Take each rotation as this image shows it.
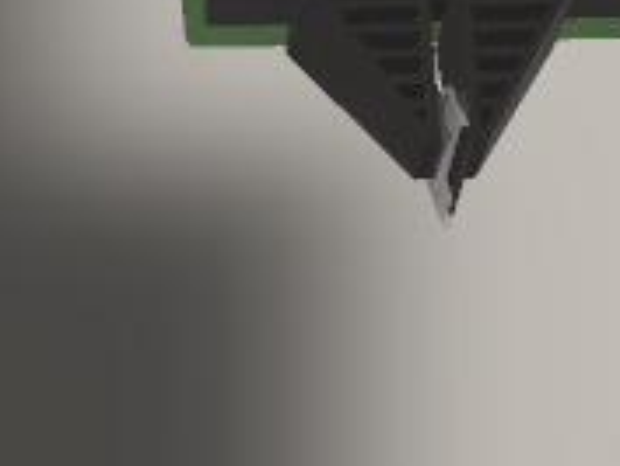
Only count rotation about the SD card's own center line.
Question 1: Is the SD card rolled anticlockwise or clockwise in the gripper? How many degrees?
10 degrees clockwise
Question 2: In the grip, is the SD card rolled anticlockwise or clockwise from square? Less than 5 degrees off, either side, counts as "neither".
Clockwise
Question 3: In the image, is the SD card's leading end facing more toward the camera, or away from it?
Toward
